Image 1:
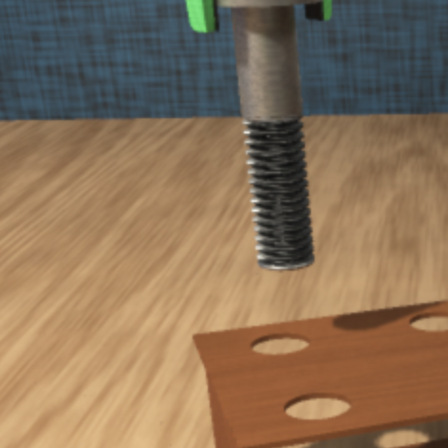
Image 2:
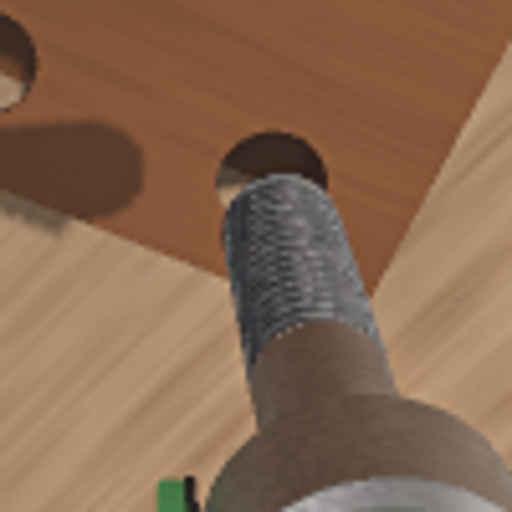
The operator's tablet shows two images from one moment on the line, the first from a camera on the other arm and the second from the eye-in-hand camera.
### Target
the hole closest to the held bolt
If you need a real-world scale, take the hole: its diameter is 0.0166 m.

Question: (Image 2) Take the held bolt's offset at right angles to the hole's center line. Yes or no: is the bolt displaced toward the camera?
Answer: Yes
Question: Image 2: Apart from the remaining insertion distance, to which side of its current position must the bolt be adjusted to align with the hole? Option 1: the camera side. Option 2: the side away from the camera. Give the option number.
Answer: 2
